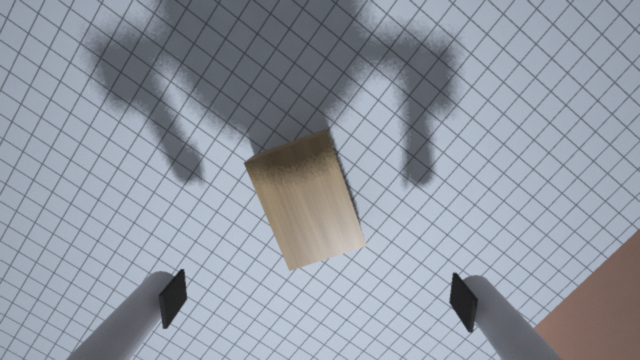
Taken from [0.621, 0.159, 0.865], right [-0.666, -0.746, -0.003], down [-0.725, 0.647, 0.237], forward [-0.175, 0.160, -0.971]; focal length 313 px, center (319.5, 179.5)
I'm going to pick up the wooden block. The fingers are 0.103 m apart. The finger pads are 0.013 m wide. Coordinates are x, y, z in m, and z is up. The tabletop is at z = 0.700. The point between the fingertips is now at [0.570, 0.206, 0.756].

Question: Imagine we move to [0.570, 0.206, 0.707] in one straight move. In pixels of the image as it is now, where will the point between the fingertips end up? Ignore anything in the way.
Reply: [319, 234]

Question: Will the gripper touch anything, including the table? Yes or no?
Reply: No

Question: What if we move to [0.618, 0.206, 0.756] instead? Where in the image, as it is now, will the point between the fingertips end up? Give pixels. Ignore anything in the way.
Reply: [230, 198]

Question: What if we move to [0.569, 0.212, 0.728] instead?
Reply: [311, 263]

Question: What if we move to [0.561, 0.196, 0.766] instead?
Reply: [356, 303]

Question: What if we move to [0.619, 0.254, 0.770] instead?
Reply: [116, 297]
